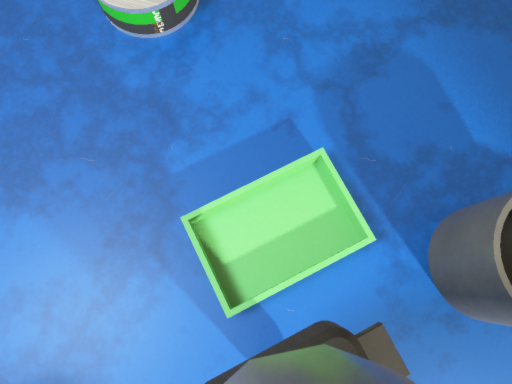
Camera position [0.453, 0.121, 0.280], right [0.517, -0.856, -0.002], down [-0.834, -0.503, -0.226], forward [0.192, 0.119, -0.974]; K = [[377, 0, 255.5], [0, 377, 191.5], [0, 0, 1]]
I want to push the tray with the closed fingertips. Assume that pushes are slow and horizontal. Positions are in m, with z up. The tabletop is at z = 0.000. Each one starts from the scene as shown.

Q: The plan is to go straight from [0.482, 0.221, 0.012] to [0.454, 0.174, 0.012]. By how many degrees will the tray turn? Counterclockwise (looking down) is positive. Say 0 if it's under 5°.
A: 14

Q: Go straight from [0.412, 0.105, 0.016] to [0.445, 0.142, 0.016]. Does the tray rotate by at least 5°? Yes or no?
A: Yes
